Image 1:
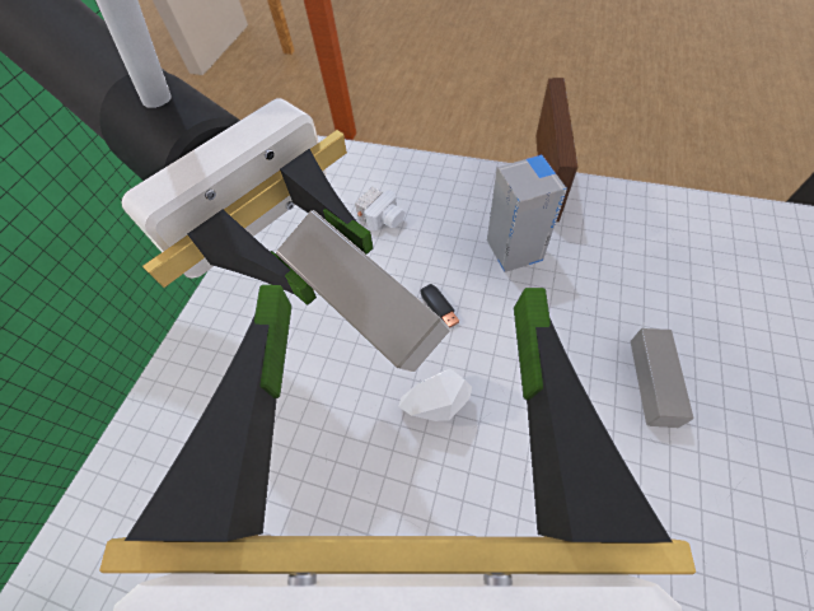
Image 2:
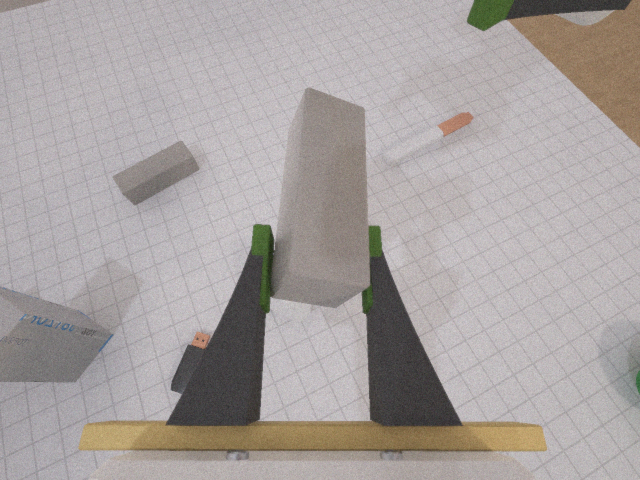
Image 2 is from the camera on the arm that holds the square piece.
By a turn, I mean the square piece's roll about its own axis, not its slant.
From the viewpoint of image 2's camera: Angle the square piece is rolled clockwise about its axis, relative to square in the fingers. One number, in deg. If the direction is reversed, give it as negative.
21

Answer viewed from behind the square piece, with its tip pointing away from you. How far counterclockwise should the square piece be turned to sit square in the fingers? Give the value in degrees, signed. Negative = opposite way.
21

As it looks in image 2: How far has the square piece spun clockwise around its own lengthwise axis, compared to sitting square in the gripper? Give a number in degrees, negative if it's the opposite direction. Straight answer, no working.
21
